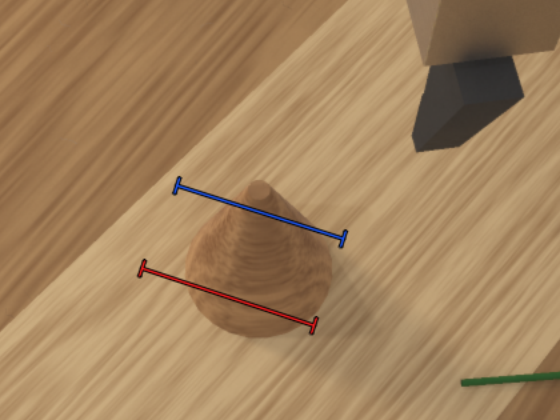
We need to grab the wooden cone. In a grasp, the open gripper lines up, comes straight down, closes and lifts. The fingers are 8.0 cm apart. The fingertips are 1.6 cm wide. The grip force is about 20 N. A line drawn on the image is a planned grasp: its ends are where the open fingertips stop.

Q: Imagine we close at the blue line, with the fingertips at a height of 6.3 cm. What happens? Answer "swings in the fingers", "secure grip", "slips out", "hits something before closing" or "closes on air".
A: secure grip
